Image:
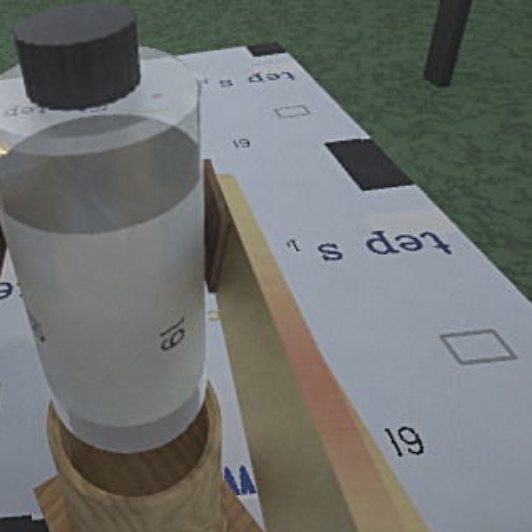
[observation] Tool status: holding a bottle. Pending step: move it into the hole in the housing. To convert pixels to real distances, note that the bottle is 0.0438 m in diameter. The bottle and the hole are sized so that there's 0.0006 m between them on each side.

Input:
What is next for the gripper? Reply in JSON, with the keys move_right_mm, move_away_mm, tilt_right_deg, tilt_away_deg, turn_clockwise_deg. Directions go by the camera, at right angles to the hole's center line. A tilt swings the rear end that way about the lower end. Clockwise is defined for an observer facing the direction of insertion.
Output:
{"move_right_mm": -0.1, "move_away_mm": -0.5, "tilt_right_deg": 0, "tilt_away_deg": 0, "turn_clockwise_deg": 0}
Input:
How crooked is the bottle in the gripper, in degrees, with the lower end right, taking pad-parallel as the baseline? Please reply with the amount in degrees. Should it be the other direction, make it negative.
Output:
9
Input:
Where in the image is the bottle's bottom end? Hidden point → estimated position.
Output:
(127, 379)
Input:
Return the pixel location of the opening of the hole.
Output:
(132, 413)
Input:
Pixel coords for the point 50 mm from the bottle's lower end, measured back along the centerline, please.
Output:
(107, 248)
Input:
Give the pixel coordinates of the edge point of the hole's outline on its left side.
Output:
(58, 423)
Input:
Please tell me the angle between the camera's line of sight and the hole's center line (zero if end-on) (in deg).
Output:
32 degrees
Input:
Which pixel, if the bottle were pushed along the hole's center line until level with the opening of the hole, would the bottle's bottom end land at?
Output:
(132, 411)
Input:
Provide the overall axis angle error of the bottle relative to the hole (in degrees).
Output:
0 degrees
